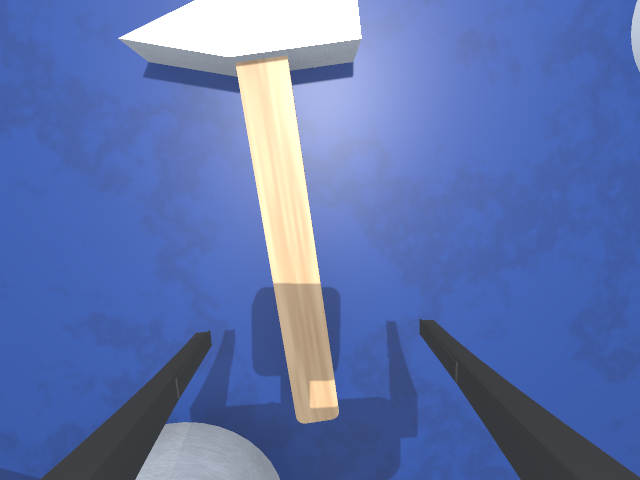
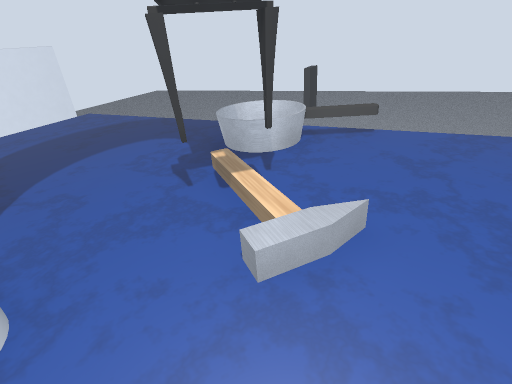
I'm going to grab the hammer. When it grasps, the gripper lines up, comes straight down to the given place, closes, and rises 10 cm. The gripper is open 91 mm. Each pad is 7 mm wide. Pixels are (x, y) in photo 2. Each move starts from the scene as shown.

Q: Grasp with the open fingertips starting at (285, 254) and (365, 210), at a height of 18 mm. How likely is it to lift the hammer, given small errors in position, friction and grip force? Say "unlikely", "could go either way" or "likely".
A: unlikely

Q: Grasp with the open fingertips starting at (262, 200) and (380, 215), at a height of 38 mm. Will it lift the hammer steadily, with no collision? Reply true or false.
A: false
